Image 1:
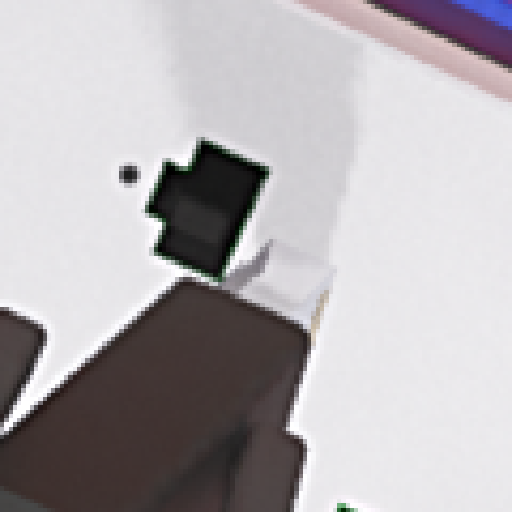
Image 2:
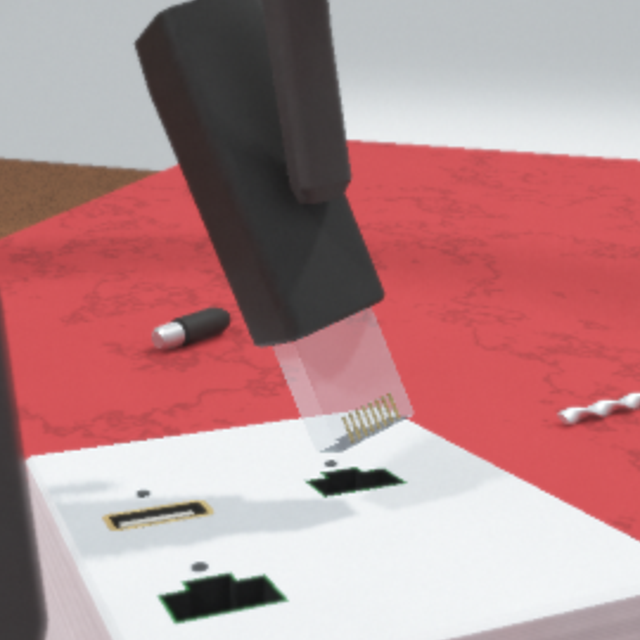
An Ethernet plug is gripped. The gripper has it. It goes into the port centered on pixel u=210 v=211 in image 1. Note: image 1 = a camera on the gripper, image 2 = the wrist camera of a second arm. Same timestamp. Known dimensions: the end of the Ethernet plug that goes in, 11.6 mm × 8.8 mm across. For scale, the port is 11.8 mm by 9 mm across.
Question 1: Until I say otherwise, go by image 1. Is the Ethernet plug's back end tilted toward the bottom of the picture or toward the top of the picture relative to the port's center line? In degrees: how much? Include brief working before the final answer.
Tip at (290, 305)
30 mm back along its center line: (160, 436)
If it were straight, that would be at (275, 382)
The difference has a component of 59.2 px toward the bottom of the picture
At about 11.84 px/mm, that's 59.2 / 11.84 = 5.0 mm
Its back end leans asin(5.0 / 30) = 10° that way, so its tip points toward the top of the picture
Answer: 10 degrees down
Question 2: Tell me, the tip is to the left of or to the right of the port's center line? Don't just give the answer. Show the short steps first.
Tip at (290, 305), port at (210, 211)
Gap along the axis ≈ 10.1 mm
Pushed straight in, it lands at (294, 283)
Its miss has a component of 81.7 px to the right
Scale that way ≈ 10.32 px/mm
Offset = 81.7 / 10.32 = 7.9 mm
Answer: Right
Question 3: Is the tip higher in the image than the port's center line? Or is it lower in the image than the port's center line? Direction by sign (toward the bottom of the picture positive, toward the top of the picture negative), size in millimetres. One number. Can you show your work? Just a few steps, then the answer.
Tip at (290, 305), port at (210, 211)
Gap along the axis ≈ 10.1 mm
Pushed straight in, it lands at (294, 283)
Its miss has a component of 72.9 px toward the bottom of the picture
Scale that way ≈ 10.2 px/mm
Offset = 72.9 / 10.2 = 7.1 mm
Answer: 7.1
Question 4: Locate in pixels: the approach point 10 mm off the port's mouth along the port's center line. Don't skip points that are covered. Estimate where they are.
(202, 229)
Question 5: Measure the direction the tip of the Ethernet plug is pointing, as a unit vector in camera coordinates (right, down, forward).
[0.28, -0.45, 0.85]
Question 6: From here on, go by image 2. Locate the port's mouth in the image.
(355, 482)
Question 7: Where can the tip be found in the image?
(365, 434)
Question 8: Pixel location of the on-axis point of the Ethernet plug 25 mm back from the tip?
(289, 249)
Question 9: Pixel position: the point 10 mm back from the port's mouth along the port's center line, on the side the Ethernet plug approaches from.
(353, 412)
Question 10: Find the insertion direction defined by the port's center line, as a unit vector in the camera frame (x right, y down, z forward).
[0.04, 0.97, 0.24]
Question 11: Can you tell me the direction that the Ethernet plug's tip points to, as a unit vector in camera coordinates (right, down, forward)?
[0.38, 0.92, 0.12]
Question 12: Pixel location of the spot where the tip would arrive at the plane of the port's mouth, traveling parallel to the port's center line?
(366, 509)
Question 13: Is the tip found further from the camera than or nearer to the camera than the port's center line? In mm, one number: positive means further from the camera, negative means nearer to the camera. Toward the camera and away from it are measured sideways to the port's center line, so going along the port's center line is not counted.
-10.6
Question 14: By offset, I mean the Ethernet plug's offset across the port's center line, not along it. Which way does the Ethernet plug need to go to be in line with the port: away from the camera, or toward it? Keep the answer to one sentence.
It needs to go away from the camera.
